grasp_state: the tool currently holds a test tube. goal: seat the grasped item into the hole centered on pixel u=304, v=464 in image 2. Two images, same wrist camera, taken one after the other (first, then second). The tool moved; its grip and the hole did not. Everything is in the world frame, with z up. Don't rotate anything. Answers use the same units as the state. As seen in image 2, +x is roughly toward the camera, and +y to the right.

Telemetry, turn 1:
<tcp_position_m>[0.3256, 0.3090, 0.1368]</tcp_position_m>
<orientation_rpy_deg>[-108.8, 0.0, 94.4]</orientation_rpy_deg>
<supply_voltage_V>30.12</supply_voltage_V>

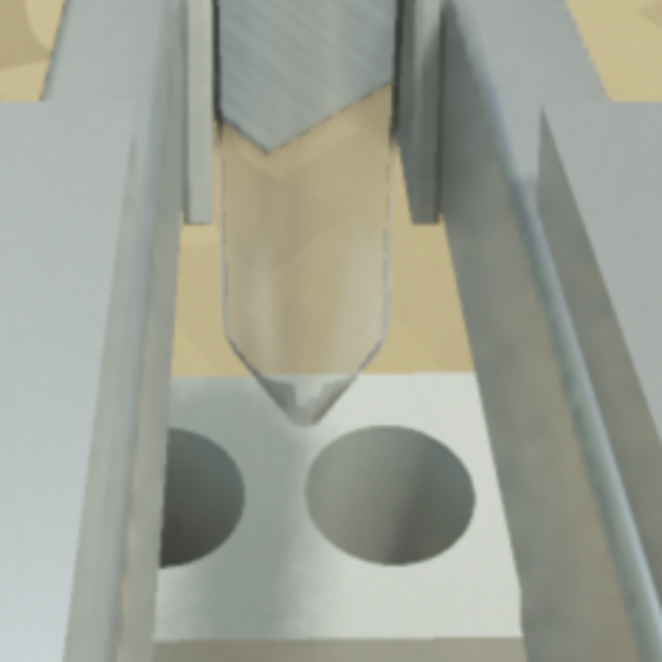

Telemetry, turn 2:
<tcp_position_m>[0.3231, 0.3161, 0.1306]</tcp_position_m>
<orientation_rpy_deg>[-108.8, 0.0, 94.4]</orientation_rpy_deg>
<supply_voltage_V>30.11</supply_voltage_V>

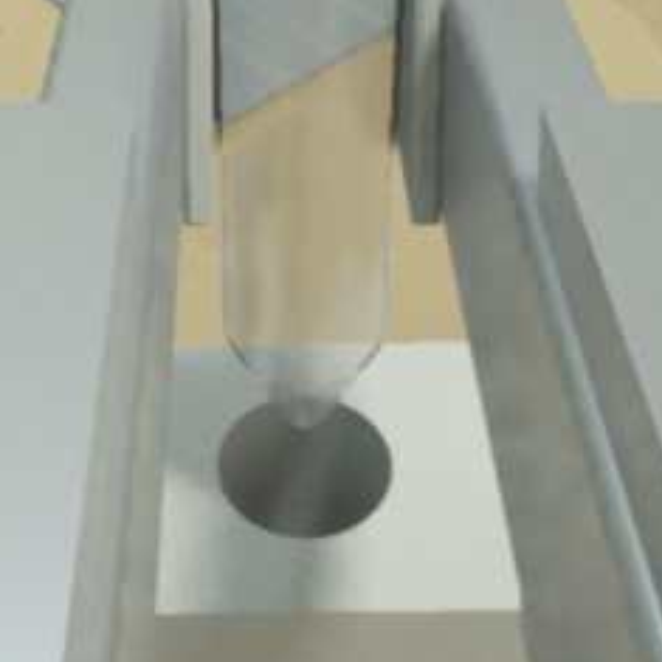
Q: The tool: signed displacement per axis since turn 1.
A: [-0.0025, 0.0071, -0.0062]
